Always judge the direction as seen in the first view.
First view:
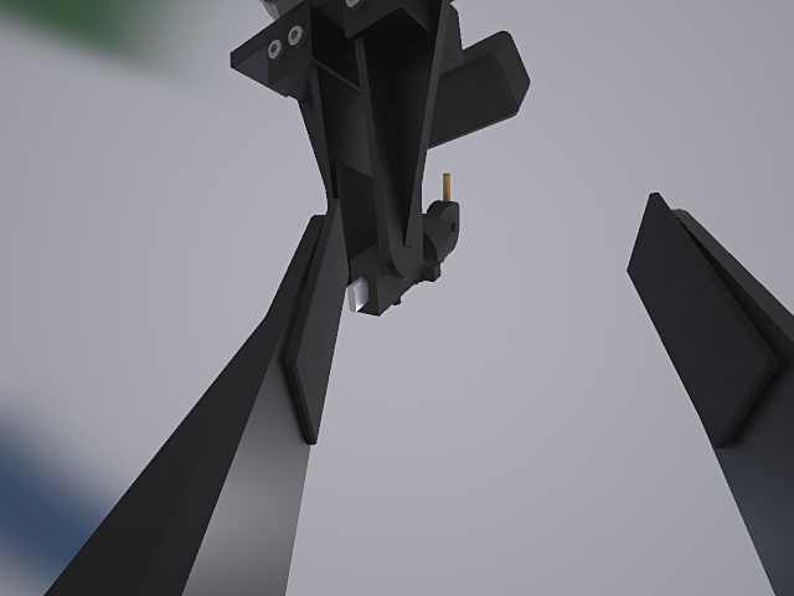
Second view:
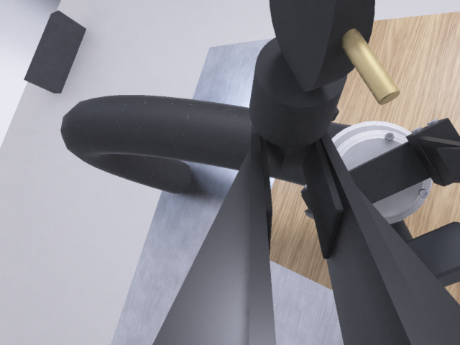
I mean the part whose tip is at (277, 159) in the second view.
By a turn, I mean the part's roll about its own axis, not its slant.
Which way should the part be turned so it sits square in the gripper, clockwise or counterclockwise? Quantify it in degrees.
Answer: 22° counterclockwise
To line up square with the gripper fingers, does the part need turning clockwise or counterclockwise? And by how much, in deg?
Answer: 22° counterclockwise
